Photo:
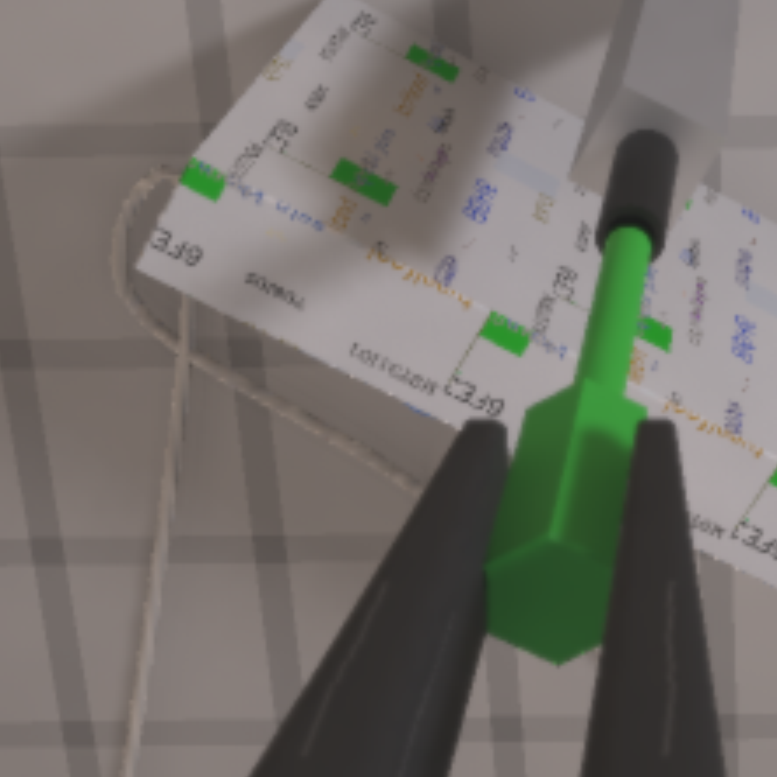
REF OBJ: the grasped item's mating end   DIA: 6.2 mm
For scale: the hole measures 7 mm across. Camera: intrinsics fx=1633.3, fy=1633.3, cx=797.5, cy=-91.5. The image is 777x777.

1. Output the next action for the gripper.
It's lined up and straight, so push it straight in.
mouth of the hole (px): (630, 237)
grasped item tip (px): (628, 247)
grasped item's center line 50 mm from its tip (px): (581, 473)
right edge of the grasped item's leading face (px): (650, 252)
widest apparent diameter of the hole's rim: 51 px
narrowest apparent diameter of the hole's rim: 46 px
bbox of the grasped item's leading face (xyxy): [605, 227, 650, 268]
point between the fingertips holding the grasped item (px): (574, 476)
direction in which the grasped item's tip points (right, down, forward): [0.00, -0.28, 0.96]
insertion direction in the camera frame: [0.00, -0.28, 0.96]
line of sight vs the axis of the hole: 28.1°
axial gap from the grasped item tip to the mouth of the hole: 3 mm
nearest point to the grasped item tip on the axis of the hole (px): (628, 247)
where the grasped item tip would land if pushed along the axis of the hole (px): (630, 237)
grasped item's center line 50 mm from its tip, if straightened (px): (581, 473)
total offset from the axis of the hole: 0 mm
